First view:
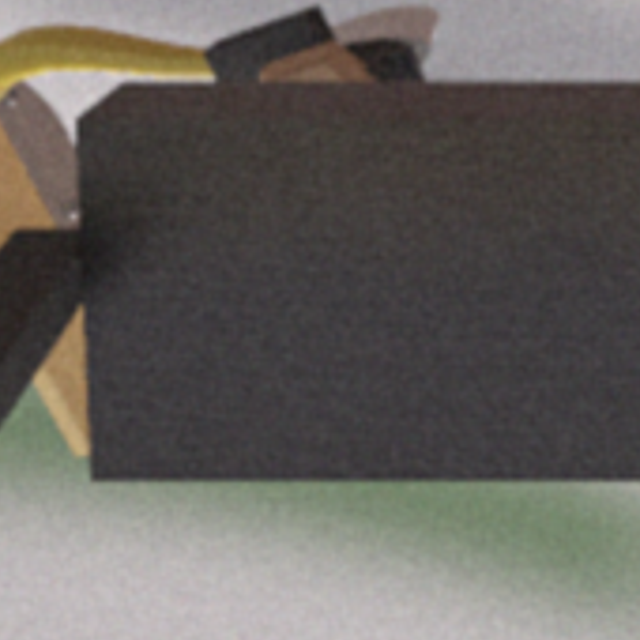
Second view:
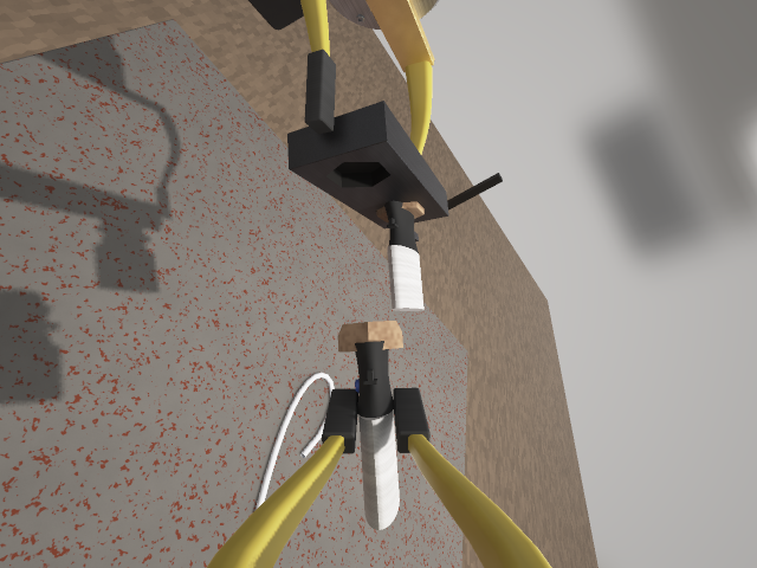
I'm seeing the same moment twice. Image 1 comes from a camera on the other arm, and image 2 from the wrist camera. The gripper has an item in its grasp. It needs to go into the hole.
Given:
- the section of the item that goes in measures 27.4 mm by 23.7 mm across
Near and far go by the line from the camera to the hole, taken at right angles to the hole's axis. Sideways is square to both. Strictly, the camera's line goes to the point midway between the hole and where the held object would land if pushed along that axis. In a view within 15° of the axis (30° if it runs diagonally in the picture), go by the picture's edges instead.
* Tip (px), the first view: [314, 124]
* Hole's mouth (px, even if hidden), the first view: [287, 246]
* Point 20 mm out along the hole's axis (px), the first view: [315, 190]
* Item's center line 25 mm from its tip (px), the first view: [334, 87]
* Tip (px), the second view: [370, 323]
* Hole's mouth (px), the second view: [358, 175]
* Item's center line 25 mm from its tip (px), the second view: [374, 389]
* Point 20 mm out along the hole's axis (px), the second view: [362, 219]
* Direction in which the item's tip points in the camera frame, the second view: [-0.07, -0.99, 0.15]
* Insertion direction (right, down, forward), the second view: [-0.07, -0.99, 0.14]
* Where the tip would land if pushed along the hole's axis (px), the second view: [359, 165]
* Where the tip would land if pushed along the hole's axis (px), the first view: [222, 279]
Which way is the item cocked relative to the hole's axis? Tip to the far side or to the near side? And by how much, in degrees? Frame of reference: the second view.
Far side, 1°
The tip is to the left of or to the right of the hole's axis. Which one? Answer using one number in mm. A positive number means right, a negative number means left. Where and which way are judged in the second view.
0
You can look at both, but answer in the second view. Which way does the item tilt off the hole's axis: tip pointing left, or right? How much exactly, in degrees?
0°
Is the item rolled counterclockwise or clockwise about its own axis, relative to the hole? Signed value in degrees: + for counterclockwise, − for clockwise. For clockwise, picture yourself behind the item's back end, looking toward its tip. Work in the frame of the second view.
-20
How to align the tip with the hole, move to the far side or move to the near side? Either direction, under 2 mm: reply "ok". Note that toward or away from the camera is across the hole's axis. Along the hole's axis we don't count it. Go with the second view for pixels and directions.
Far side
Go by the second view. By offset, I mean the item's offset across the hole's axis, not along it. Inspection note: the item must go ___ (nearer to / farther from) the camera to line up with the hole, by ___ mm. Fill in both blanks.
Farther from, 10 mm
